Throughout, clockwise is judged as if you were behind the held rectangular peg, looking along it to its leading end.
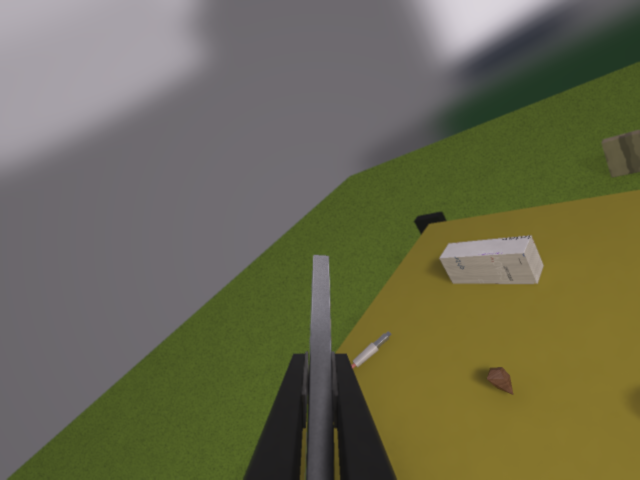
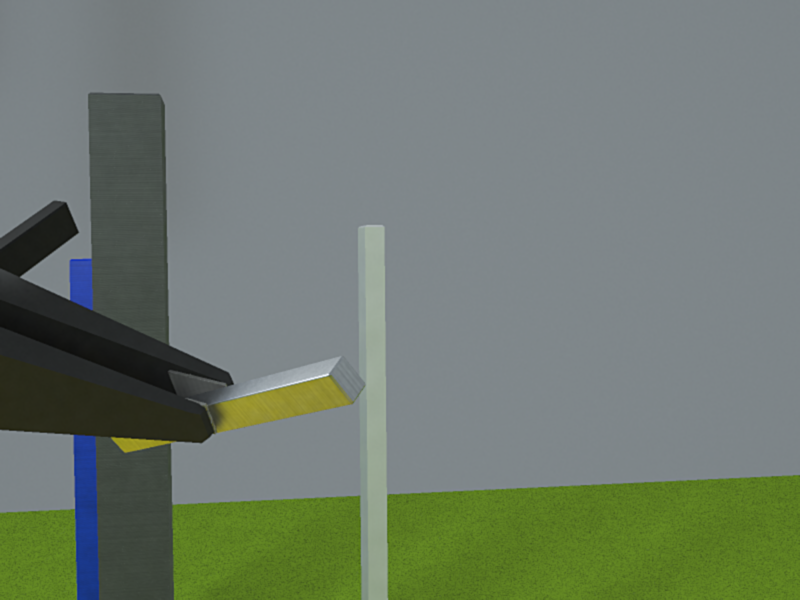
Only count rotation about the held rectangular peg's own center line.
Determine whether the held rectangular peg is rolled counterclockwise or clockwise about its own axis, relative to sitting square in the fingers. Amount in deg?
clockwise, 4 deg
